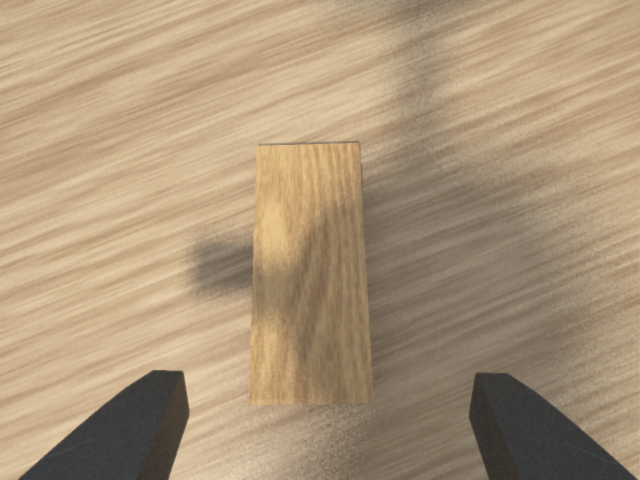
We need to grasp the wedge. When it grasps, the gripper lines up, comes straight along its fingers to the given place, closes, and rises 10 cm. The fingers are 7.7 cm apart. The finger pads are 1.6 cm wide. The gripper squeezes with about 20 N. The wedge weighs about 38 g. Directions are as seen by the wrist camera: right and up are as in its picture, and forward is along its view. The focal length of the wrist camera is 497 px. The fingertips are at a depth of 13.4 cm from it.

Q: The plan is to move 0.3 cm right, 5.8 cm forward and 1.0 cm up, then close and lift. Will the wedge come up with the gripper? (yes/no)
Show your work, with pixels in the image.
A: Open fingertips: [234, 319] and [433, 320]
Their height above the table: 1.0 cm
Way in: clear.
The fingers overlap it by 2.2 cm from their tips.
Width at the pads: 4.3 cm
Once gripped, the pads press on it head-on.
Weight: about 38 g
Center of mass: [310, 297]
The pads can hold that.
Answer: yes
